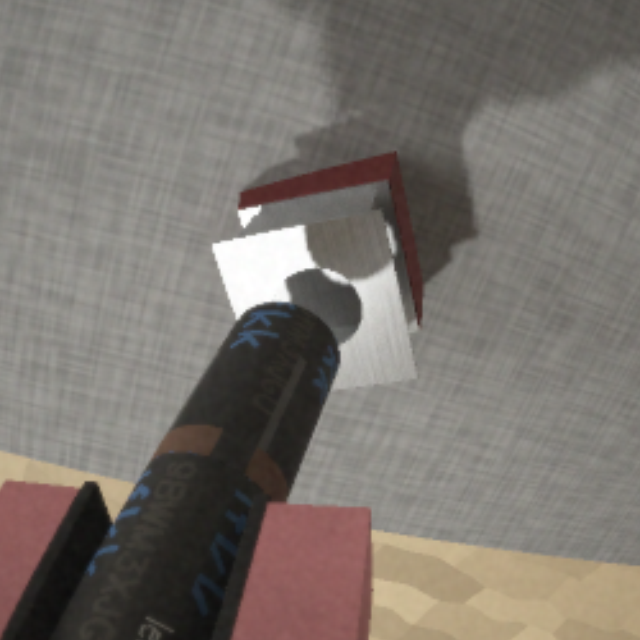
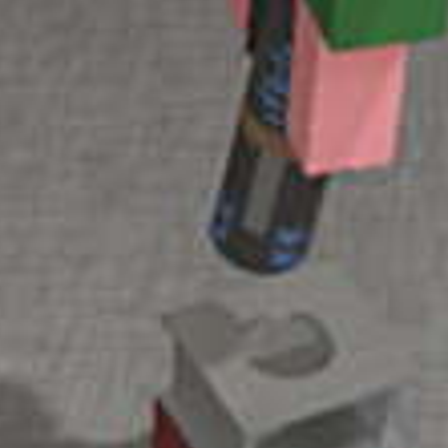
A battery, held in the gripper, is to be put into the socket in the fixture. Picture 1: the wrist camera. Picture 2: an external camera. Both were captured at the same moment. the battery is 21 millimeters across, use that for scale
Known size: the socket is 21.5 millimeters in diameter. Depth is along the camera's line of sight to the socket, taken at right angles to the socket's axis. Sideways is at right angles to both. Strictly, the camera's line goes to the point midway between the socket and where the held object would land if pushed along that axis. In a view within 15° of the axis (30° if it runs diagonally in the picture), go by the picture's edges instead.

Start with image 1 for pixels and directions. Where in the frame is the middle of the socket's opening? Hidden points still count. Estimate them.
[317, 309]
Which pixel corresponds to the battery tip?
[286, 348]
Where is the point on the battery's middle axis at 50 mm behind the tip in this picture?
[178, 566]
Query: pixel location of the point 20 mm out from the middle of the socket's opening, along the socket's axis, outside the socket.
[303, 353]
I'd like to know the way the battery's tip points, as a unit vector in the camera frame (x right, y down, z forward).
[0.19, -0.62, 0.76]
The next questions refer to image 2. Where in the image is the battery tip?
[259, 238]
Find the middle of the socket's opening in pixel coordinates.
[286, 344]
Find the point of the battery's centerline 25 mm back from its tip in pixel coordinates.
[283, 152]
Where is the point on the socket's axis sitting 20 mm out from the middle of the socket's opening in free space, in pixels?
[293, 275]
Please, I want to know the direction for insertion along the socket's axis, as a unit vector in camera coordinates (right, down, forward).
[-0.05, 0.60, 0.80]
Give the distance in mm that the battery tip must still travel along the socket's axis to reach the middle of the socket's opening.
32.3 mm
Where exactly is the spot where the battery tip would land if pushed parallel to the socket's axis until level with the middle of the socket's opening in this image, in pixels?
[249, 352]
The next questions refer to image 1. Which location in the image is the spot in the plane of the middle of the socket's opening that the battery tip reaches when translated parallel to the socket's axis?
[313, 276]
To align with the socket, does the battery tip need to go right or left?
Right
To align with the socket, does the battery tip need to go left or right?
Right
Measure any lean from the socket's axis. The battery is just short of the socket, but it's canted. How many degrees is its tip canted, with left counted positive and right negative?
-5°
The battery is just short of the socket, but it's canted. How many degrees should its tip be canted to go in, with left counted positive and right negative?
+5°
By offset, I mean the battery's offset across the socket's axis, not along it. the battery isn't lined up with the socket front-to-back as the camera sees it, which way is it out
forward, toward the camera
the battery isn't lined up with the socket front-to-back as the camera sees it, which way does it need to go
back, away from the camera
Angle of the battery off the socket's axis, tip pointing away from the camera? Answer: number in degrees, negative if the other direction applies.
-8
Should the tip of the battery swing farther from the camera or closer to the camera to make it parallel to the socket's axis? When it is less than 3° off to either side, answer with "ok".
Farther
